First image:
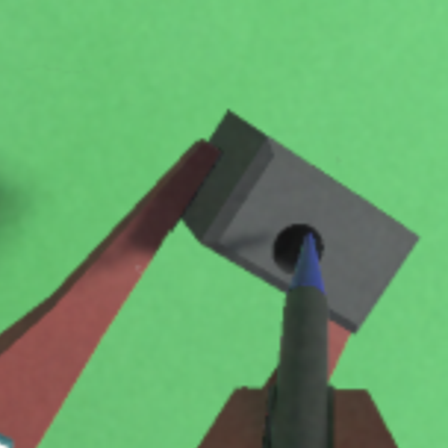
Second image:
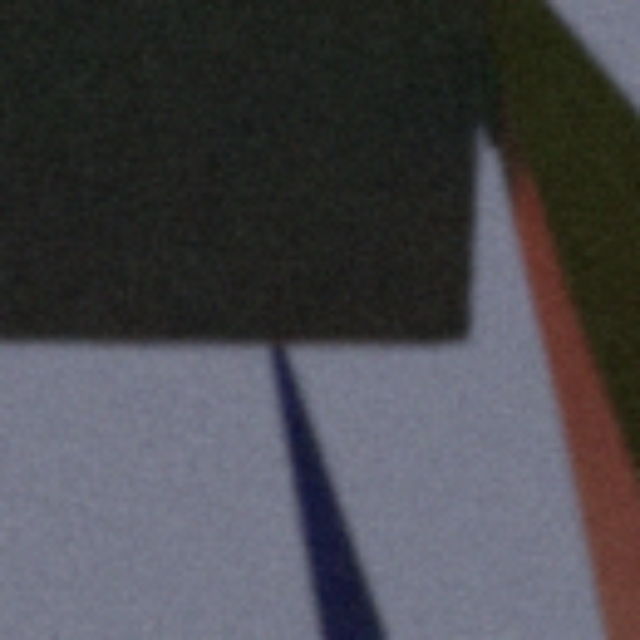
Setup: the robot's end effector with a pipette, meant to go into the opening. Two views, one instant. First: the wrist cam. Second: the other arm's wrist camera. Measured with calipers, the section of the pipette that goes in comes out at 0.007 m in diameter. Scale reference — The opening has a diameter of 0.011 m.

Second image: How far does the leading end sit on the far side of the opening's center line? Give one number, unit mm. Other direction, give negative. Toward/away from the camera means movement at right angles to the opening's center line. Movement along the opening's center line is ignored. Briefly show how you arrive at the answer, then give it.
The second image: leading end at (276, 344), opening at (241, 290)
The first image: leading end at (309, 237), opening at (298, 249)
Let g be the gap along the axis, d the offset away from the second image's camera, and s the offset to the right in the second image
s ≈ 3.0 mm
In the second image it looks 4.5 mm out along the axis: 0.8 g - 0.6 d + 0.01 s = 4.5
In the first image it looks -3.2 mm across the axis (down is positive): -0.98 d + 0.21 s = -3.2
Solving: g = 8.5 mm, d = 3.9 mm
Final answer: 3.9

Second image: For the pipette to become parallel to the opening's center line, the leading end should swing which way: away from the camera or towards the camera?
Towards

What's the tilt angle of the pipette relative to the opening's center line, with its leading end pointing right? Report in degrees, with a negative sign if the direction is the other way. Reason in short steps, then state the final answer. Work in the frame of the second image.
Leading end at (276, 344)
20 mm back along its center line: (330, 551)
If it were straight, that would be at (276, 525)
The difference has a component of 52.8 px right
At about 11.26 px/mm, that's 52.8 / 11.26 = 4.7 mm
Its tail end leans asin(4.7 / 20) = 14° that way, so its leading end points left
Final answer: -14

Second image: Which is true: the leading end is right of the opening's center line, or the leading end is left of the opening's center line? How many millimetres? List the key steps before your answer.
Leading end at (276, 344), opening at (241, 290)
Gap along the axis ≈ 8.5 mm
Pushed straight in, it lands at (276, 262)
Its miss has a component of 35.5 px right
Scale that way ≈ 11.98 px/mm
Offset = 35.5 / 11.98 = 3.0 mm
Final answer: Right, 3.0 mm

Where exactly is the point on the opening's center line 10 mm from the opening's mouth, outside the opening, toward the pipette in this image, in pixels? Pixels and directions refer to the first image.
(312, 263)

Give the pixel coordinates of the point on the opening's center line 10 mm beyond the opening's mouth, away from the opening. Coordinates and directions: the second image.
(241, 388)

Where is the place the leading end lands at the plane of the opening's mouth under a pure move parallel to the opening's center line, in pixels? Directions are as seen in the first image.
(296, 226)

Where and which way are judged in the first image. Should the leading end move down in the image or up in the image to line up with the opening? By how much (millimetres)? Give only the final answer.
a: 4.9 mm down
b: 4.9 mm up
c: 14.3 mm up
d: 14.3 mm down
a

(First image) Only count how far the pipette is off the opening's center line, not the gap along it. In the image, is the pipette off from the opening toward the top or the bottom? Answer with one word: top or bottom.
top
